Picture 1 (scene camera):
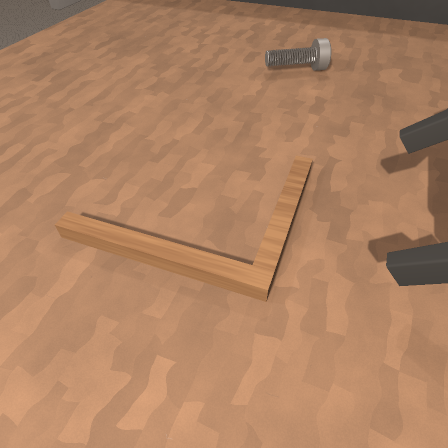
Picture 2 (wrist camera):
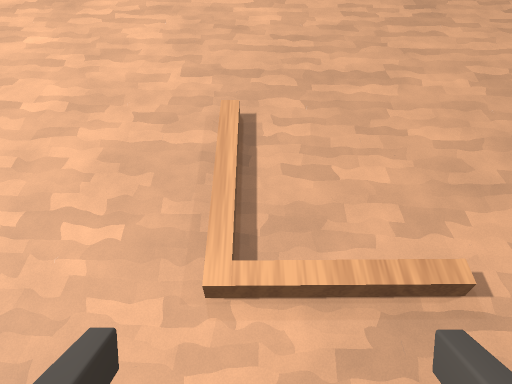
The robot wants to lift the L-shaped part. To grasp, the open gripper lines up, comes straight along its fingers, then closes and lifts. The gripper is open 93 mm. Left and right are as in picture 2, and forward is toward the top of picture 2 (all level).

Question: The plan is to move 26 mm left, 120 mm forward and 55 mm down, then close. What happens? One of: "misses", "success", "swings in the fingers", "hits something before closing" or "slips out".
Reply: misses

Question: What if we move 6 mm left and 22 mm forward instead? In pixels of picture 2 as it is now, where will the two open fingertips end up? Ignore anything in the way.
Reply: (115, 281) and (393, 282)

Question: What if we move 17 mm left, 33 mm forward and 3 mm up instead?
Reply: (90, 249) and (357, 249)

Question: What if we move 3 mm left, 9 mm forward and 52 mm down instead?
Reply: (152, 368) and (375, 370)
